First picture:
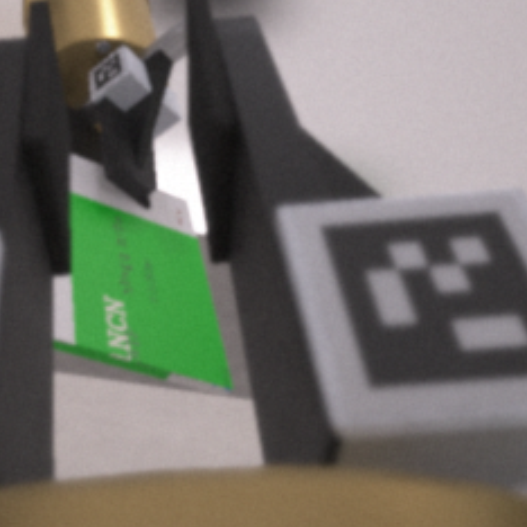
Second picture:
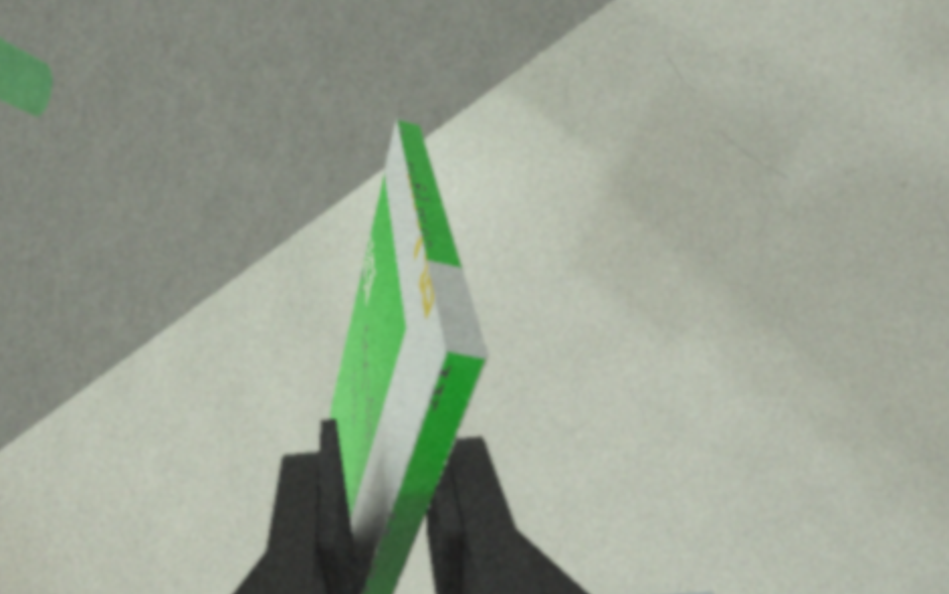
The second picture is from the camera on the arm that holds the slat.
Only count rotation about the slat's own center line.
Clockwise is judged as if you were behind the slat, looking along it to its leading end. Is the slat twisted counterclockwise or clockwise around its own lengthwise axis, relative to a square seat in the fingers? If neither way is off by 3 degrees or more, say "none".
Clockwise
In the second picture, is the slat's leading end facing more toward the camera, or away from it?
Away
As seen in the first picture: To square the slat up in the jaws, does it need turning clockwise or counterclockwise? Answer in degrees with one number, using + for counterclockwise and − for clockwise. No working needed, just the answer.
-18.1
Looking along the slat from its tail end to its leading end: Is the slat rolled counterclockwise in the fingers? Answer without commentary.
No
